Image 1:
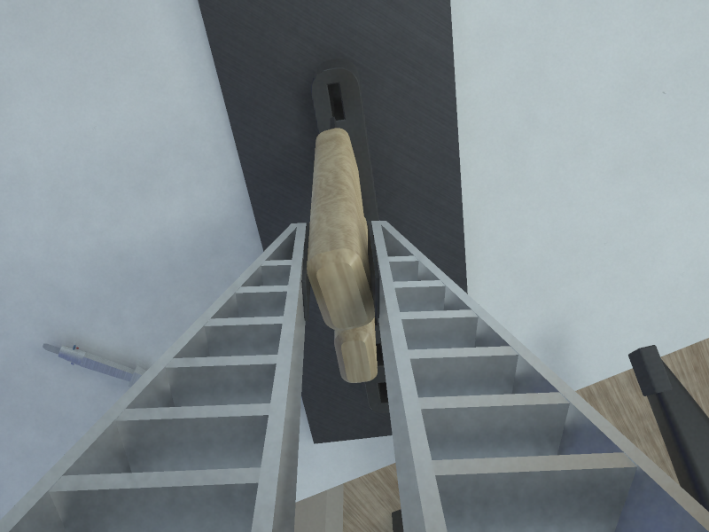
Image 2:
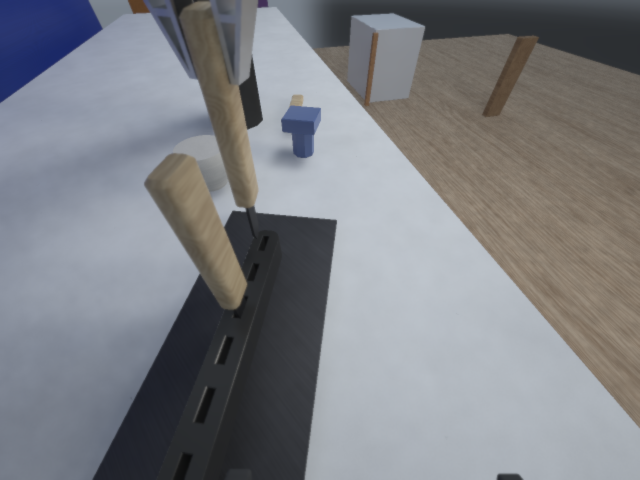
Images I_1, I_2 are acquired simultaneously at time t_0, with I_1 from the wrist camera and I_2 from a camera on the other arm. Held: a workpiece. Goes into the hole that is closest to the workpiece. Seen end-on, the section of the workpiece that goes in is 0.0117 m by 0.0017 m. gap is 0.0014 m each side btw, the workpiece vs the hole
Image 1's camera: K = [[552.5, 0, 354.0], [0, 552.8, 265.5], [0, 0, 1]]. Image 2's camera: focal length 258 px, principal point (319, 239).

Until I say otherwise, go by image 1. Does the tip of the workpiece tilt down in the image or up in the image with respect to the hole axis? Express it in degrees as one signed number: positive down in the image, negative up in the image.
-1
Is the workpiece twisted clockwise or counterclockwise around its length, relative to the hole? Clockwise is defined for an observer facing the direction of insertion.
Counterclockwise
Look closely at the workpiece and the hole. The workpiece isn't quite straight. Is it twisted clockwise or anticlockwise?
anticlockwise
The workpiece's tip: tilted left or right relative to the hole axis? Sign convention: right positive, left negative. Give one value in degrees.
-2
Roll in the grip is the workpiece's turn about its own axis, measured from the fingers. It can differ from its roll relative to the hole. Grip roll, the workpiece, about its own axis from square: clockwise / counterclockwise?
Counterclockwise
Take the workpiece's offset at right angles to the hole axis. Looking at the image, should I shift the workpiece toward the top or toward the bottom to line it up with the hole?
Shift it toward the top of the image.
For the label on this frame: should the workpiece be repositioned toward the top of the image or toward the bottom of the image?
Top
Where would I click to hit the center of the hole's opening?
(335, 102)
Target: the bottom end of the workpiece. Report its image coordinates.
(336, 126)
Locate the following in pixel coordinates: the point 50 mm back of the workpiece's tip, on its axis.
(337, 171)
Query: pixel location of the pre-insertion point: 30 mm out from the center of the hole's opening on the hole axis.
(333, 122)
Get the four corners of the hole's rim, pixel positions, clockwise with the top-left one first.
(327, 85), (338, 83), (344, 119), (333, 121)
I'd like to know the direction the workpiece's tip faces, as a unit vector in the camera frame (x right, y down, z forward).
[-0.04, -0.50, 0.86]
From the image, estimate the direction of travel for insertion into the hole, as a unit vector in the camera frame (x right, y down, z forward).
[0.00, -0.49, 0.87]
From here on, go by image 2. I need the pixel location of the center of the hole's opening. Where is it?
(263, 242)
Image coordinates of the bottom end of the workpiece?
(257, 236)
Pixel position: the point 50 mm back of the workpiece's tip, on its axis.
(242, 177)
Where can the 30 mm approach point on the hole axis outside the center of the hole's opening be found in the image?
(255, 213)
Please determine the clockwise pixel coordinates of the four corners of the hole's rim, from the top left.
(263, 235), (269, 235), (263, 250), (257, 249)
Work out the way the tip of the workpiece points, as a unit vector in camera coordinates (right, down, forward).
[-0.03, 0.64, 0.77]
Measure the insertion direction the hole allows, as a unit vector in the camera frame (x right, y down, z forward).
[0.01, 0.66, 0.75]
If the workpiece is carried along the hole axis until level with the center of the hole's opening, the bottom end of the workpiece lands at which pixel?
(260, 248)
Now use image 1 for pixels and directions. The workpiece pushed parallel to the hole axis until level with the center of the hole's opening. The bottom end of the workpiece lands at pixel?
(337, 117)
